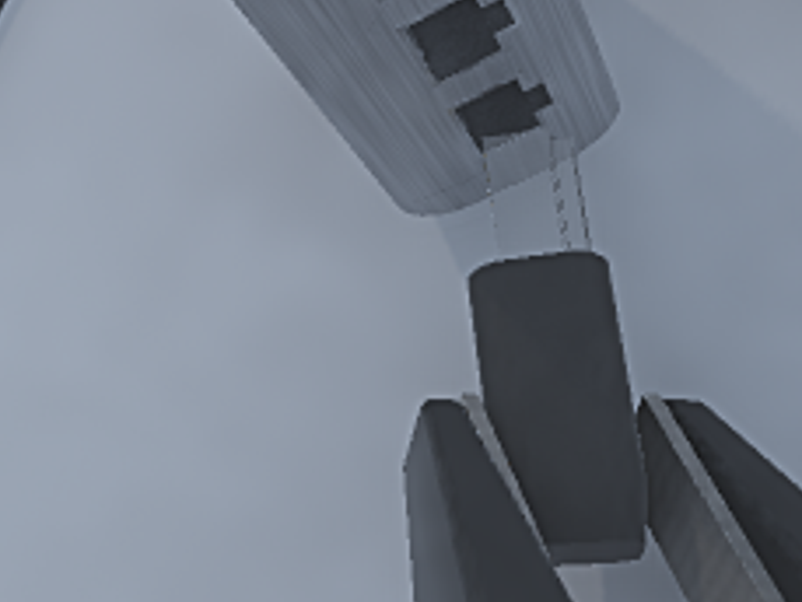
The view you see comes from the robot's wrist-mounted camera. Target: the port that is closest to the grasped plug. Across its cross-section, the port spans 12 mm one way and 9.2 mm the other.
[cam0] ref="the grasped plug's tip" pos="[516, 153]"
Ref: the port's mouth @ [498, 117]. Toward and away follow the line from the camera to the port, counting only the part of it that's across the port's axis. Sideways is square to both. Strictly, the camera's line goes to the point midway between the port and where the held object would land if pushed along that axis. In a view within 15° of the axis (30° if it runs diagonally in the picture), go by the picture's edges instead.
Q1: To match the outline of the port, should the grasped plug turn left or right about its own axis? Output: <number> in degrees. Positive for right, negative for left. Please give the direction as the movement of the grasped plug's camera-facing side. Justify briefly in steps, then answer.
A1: Across its tip, its midline runs from [474, 160] to [560, 146]
Matched to the port, that would run from [475, 162] to [559, 143]
So it's rolled about 10° right
Answer: -10
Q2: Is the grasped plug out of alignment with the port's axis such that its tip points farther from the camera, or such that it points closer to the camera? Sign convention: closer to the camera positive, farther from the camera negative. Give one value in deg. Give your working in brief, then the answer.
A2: If it were straight, the grasped plug would be seen about 63° from end-on
It's seen about 66° from end-on
Its tail end leans 66 - 63 = 3° farther from the camera, so its tip points closer to the camera
Answer: 3
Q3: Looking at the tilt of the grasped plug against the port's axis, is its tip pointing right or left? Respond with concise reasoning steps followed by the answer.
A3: Tip at [516, 153]
30 mm back along its center line: [557, 419]
If it were straight, that would be at [642, 394]
The difference has a component of 88.0 px left
At about 10.78 px/mm, that's 88.0 / 10.78 = 8.2 mm
Its tail end leans asin(8.2 / 30) = 16° that way, so its tip points right
Answer: Right
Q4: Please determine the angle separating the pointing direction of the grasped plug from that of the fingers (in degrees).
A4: 32
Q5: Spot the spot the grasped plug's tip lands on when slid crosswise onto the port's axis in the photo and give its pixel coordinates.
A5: [517, 153]
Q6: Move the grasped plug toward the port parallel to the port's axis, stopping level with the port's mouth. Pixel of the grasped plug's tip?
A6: [498, 117]
